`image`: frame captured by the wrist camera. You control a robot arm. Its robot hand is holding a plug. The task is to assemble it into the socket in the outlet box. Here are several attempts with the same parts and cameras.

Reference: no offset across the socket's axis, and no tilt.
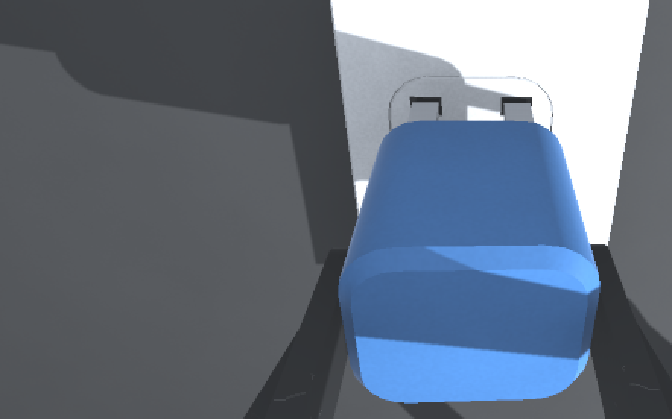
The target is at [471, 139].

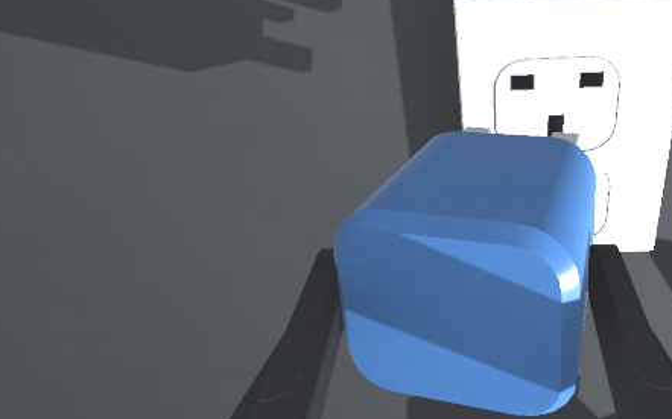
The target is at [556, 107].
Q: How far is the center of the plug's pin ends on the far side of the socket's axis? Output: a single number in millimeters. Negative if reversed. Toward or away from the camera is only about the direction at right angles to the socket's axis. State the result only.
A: -5.7

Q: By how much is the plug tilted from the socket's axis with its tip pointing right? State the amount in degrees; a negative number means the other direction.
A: 13

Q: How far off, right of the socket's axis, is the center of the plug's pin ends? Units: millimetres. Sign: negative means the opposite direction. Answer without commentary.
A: -13.5

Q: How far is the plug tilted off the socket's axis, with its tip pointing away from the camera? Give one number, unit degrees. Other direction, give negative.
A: 15
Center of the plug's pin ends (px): [522, 172]

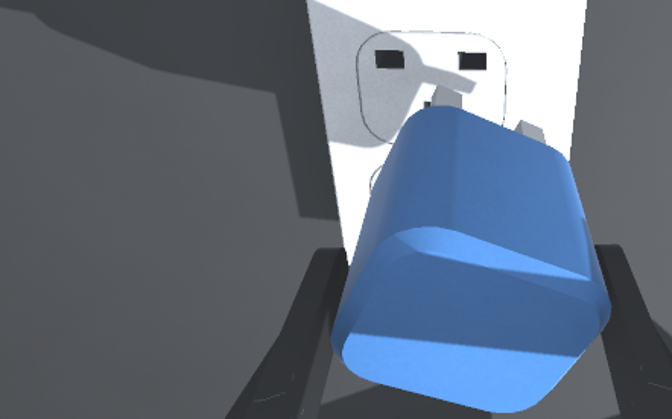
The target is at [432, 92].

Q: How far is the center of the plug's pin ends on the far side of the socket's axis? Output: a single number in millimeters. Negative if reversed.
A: 3.5

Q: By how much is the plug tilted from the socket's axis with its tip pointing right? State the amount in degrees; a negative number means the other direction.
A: -2

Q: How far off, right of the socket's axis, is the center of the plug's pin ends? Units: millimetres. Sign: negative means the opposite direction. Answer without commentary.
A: 12.1
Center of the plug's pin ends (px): [471, 142]

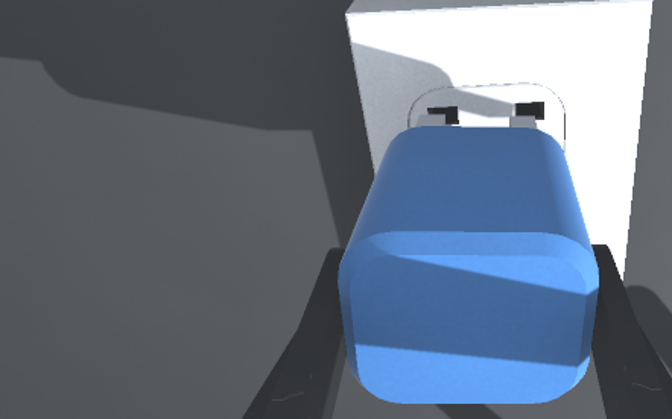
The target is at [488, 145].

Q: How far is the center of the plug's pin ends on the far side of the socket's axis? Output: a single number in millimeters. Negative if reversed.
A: 0.0

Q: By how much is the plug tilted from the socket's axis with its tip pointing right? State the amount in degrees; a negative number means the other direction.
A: 2

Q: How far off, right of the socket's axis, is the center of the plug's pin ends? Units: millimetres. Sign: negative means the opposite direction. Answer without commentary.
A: -3.0

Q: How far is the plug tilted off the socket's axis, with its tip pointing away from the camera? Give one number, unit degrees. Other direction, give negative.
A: 5
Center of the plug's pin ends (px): [477, 155]

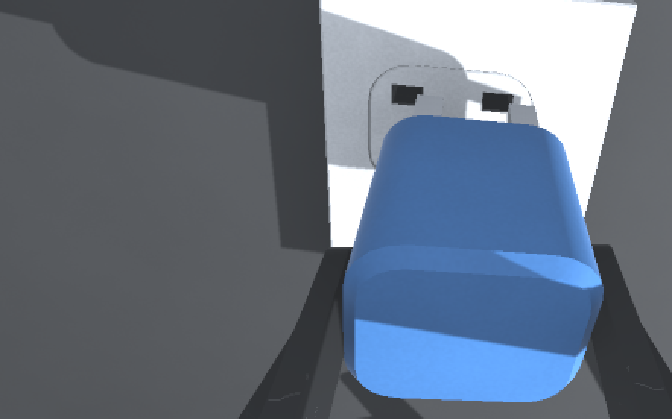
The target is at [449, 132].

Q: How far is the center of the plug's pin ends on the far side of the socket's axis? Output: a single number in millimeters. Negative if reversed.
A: 0.4

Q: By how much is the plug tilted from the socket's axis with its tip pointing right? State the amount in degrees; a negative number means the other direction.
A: 0

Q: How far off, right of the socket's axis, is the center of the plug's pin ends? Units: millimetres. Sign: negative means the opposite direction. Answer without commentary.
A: 5.5

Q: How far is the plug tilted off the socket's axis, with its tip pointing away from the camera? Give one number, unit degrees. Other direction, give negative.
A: -1
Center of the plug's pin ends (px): [471, 139]

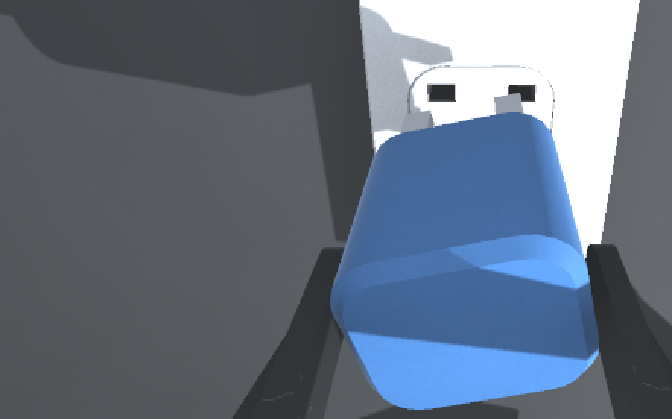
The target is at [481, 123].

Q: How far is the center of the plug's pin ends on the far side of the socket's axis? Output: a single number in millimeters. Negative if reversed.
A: -3.9

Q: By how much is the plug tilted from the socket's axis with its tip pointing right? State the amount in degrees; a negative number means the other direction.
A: 0

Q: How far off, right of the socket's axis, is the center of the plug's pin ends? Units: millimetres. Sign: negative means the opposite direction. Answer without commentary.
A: -2.4

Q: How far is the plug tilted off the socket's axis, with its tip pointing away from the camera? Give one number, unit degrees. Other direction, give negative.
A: 0
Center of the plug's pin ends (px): [472, 142]

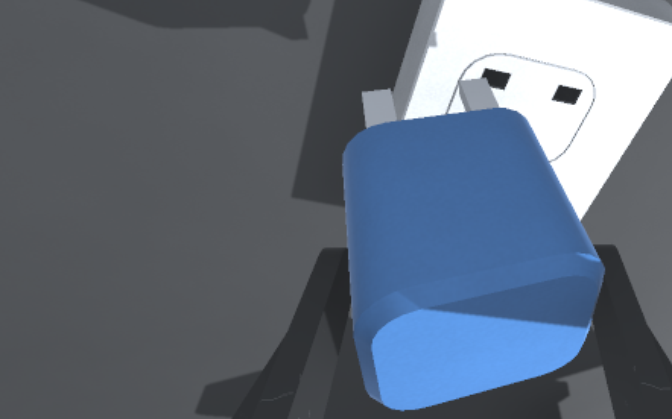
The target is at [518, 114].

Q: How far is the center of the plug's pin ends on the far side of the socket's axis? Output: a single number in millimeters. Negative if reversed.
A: -15.0

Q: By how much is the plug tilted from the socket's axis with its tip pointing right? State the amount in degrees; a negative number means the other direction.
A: -4

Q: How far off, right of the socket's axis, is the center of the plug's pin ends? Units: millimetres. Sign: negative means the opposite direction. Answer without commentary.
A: -23.4

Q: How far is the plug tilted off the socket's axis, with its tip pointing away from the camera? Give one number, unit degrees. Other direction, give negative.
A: -2
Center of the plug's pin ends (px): [426, 122]

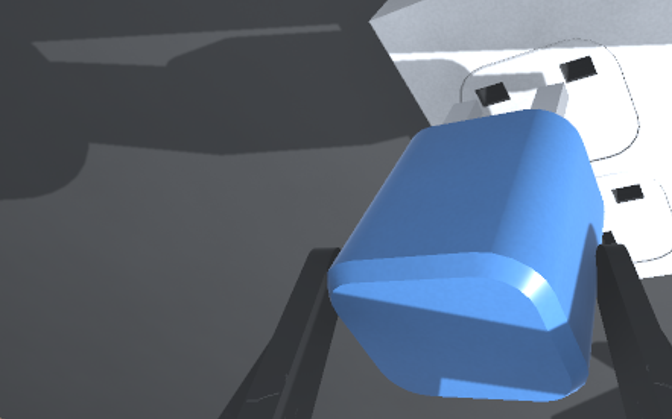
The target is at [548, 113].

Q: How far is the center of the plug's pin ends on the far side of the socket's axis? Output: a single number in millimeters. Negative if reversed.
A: 3.7

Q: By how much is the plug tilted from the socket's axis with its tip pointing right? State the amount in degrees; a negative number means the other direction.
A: 5

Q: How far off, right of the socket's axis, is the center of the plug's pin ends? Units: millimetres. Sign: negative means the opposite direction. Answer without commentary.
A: -5.5
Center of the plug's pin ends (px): [522, 131]
